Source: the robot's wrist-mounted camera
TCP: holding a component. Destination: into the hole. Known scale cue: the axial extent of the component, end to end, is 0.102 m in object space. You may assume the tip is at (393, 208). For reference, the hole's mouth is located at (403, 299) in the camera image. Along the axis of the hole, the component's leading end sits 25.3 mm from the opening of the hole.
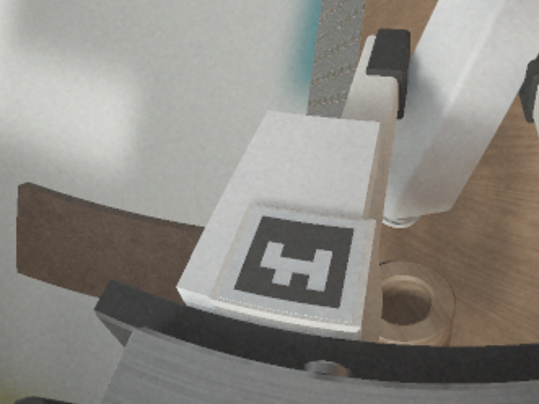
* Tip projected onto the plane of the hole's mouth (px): (395, 256)
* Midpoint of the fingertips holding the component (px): (463, 54)
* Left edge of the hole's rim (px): (375, 299)

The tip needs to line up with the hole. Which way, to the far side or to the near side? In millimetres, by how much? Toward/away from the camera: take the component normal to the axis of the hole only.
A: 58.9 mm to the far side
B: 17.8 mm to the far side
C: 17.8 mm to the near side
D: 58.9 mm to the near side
C

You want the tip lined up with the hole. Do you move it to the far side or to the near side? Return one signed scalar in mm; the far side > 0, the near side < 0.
-17.8
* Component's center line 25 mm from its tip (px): (423, 152)
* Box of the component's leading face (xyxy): [370, 190, 416, 227]
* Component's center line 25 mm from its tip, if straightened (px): (392, 147)
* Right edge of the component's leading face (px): (416, 213)

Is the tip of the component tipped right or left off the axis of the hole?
Left

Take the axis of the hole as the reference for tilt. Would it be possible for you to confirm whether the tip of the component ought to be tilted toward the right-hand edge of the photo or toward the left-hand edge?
It ought to be tilted toward the right-hand edge.
